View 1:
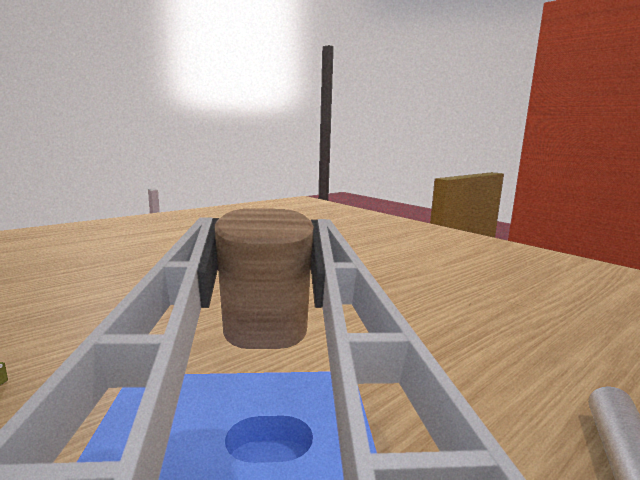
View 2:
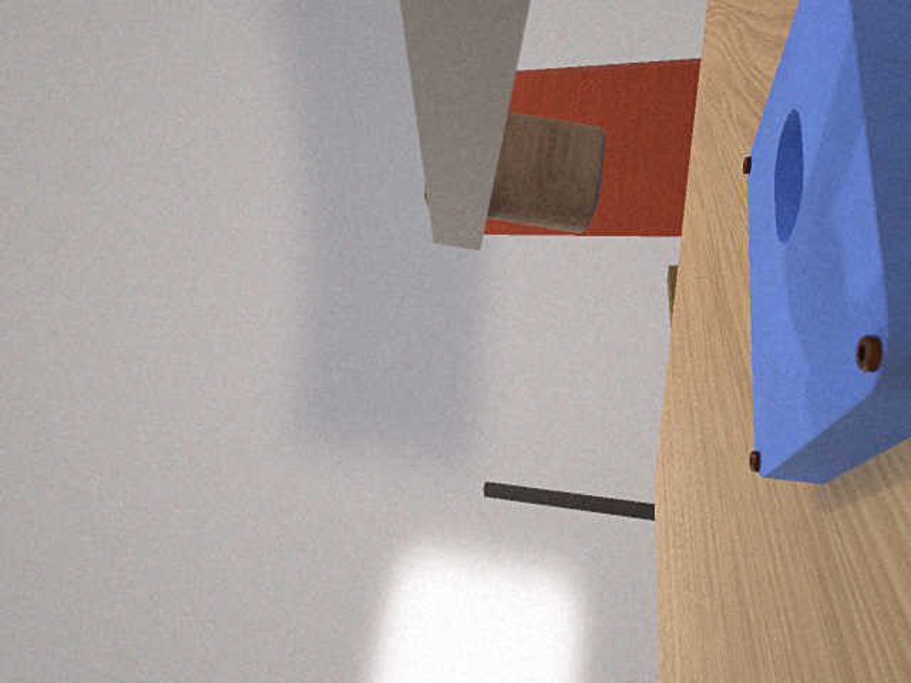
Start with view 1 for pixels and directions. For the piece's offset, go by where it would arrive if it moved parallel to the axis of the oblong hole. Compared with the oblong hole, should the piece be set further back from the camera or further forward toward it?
Further back
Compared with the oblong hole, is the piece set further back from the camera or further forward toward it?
Further forward
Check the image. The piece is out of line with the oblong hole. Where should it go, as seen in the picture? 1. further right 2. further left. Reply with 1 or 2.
1
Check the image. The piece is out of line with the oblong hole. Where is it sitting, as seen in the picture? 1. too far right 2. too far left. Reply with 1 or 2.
2
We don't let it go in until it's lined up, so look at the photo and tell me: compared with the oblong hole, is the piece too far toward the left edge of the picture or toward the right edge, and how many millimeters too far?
Toward the left edge, 1.3 mm
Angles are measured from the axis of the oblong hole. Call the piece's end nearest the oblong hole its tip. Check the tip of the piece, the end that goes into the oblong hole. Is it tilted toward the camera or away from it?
Away from it
